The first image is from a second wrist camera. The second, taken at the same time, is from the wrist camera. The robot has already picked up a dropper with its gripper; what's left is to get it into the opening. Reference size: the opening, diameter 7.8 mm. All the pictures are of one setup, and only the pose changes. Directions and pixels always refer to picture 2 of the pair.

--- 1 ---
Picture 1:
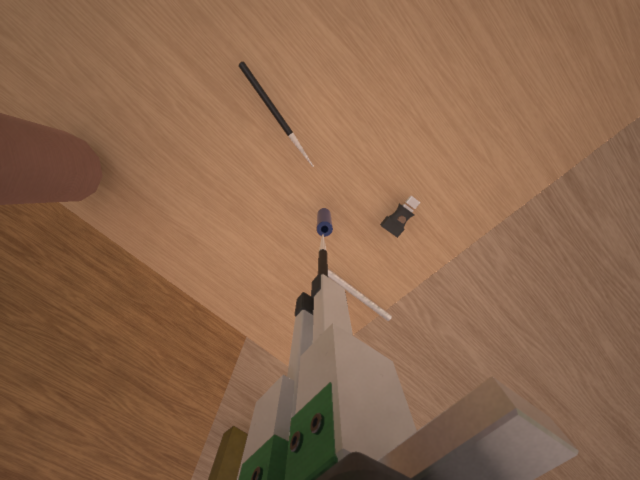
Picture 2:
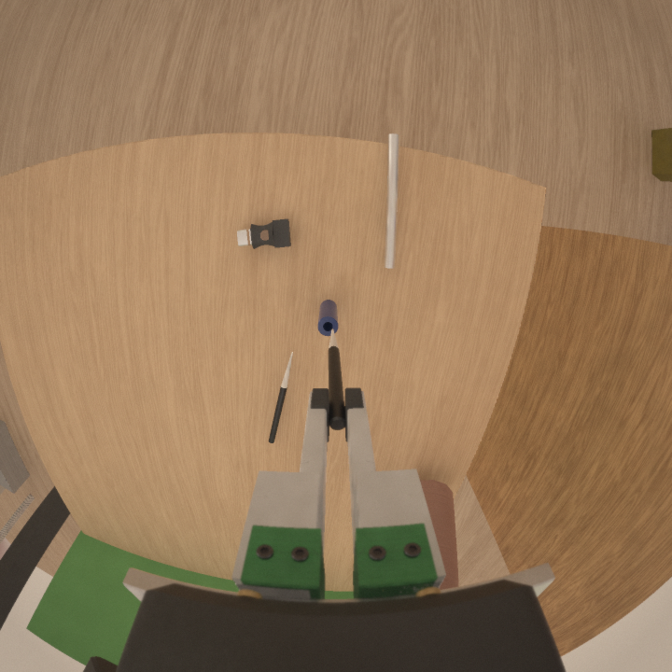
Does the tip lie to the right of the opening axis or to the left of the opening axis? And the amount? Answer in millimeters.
3.6 mm right

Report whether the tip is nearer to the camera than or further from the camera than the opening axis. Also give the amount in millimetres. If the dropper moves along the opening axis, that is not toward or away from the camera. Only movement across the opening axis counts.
0.5 mm nearer
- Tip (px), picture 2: [332, 329]
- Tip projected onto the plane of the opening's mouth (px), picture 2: [332, 326]

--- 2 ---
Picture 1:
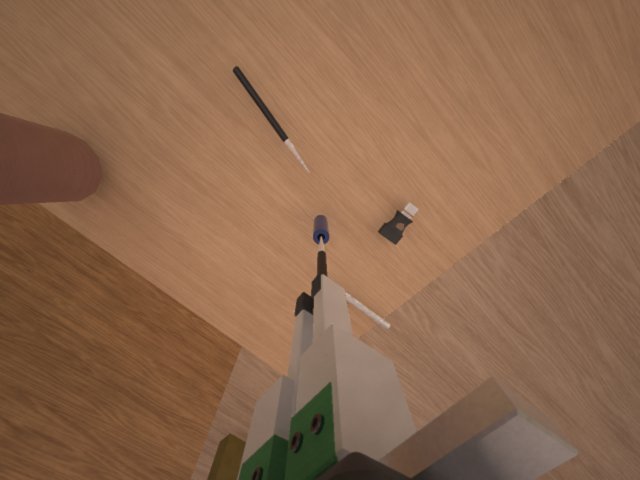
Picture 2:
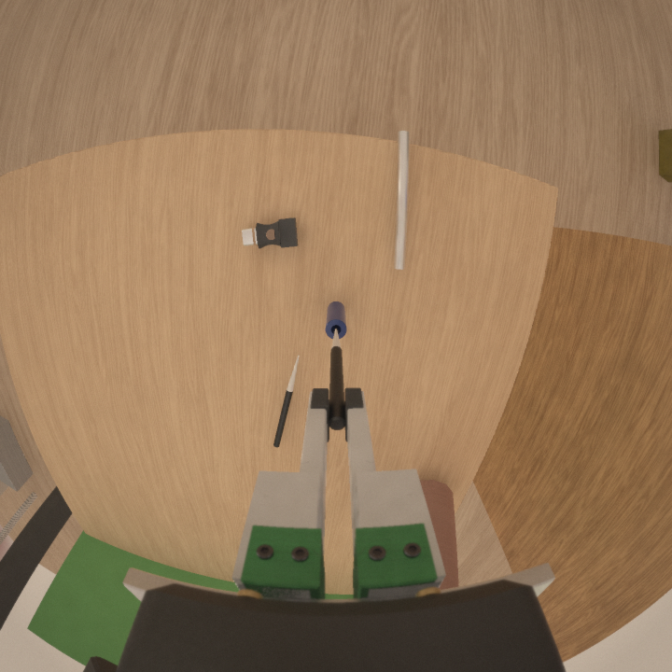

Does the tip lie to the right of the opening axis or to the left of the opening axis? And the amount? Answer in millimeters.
0.0 mm

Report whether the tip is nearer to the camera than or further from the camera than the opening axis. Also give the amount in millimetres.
0.1 mm nearer
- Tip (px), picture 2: [336, 329]
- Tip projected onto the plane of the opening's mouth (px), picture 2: [336, 329]

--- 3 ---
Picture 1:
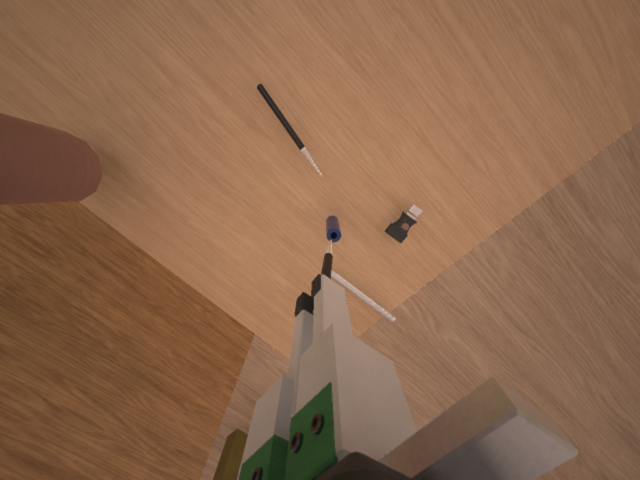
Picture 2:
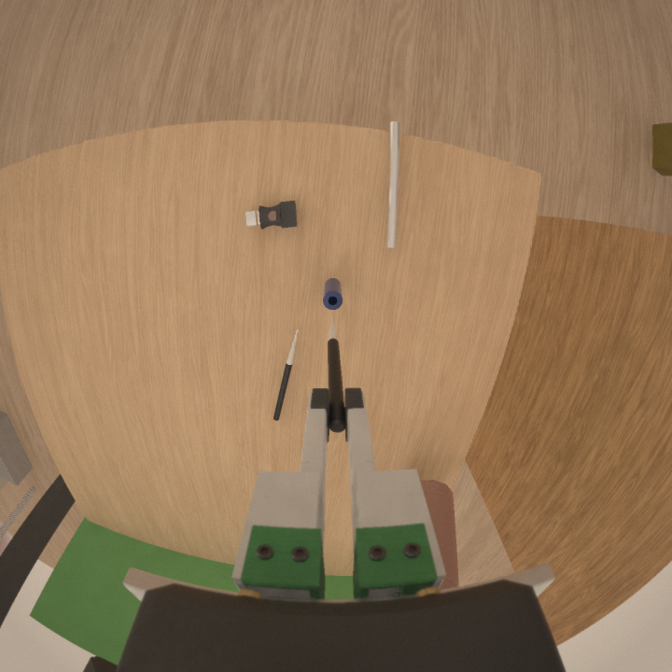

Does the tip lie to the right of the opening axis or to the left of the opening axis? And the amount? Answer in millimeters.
0.8 mm left

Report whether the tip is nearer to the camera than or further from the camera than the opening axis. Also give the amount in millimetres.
6.0 mm further
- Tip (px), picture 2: [331, 318]
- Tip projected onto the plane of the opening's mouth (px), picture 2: [331, 307]

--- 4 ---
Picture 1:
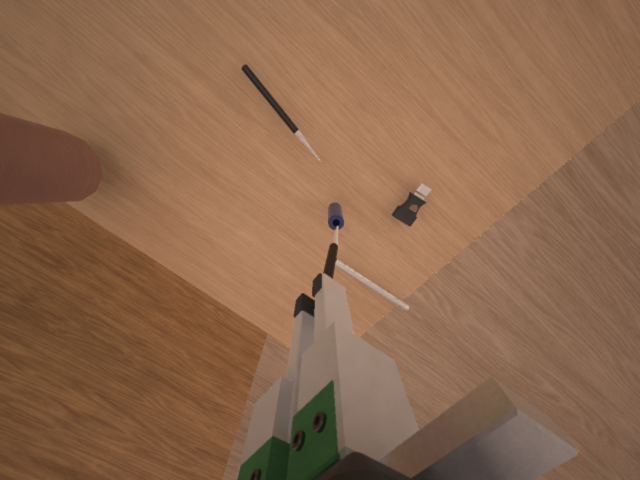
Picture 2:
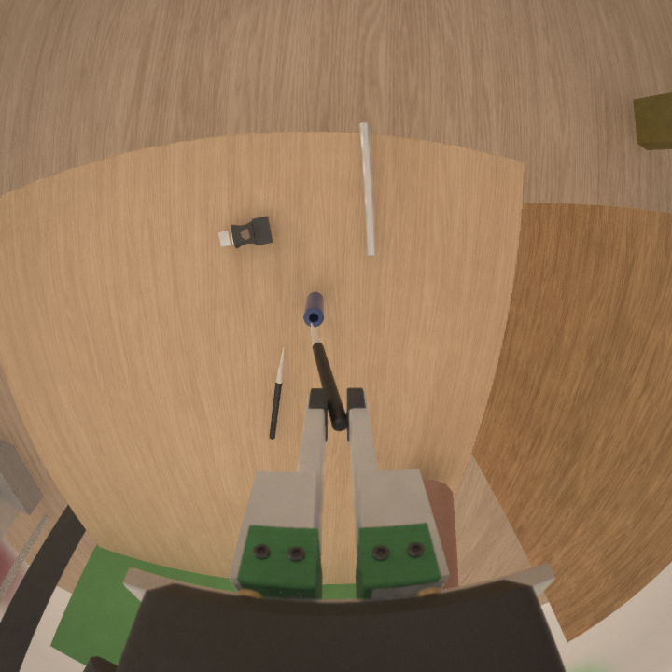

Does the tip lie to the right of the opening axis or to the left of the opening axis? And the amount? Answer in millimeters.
1.4 mm left
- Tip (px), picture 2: [311, 323]
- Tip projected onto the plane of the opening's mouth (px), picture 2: [311, 317]
